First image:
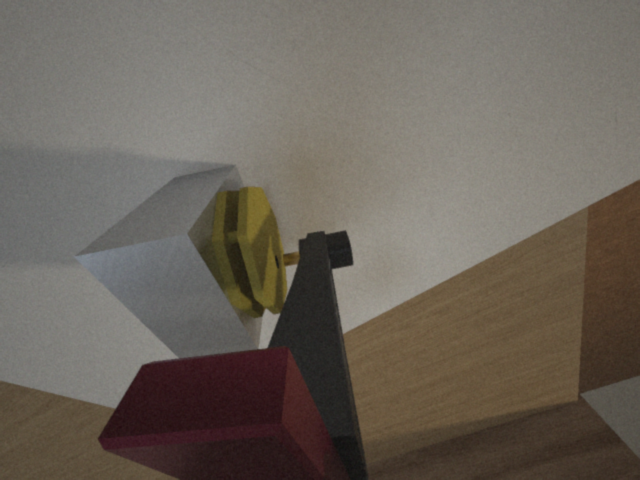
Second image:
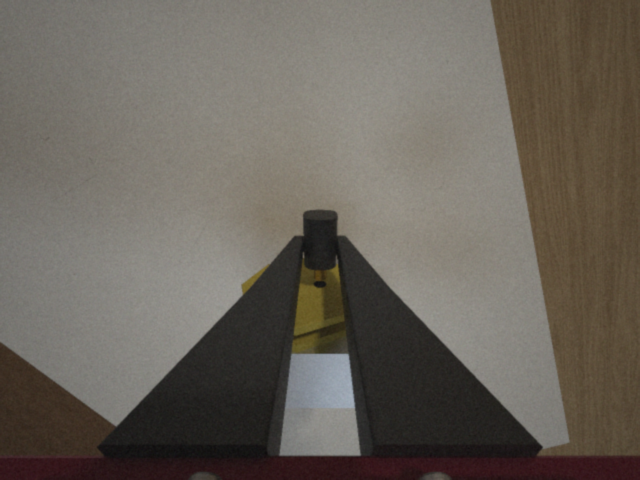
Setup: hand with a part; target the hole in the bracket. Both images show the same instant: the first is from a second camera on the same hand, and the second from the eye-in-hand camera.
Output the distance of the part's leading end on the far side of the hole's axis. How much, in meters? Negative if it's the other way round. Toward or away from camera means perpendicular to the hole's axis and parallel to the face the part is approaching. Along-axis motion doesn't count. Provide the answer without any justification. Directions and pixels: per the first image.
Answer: 0.000
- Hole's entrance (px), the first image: (277, 262)
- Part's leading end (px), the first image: (284, 260)
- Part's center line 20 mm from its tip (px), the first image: (318, 253)
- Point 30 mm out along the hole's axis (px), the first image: (327, 251)
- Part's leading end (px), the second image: (320, 277)
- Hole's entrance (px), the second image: (320, 284)
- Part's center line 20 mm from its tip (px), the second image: (320, 246)
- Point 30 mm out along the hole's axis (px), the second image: (320, 237)
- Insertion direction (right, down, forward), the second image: [0.00, 0.93, 0.37]
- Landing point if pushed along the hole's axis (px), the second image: (320, 283)
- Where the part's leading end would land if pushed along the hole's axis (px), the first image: (277, 261)
